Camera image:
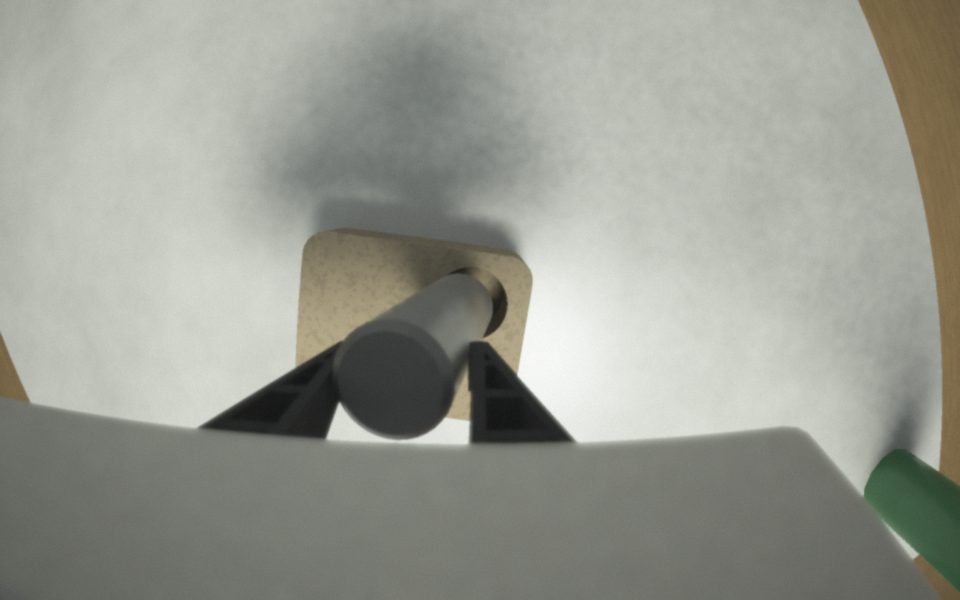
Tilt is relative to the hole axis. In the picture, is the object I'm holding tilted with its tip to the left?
No
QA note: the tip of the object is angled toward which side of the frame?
Right
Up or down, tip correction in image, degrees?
Up 2°
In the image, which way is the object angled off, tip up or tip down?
Tip down
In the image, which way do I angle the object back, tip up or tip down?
Tip up
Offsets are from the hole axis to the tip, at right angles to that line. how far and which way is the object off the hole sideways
4 mm left
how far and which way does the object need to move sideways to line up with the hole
4 mm right
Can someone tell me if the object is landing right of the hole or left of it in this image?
It's landing left of it.
